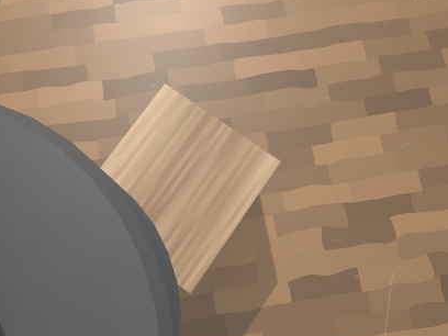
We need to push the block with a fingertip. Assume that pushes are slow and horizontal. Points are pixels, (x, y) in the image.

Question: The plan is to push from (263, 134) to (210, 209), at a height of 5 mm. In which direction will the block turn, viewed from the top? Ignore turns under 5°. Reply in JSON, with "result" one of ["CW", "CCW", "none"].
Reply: {"result": "CW"}
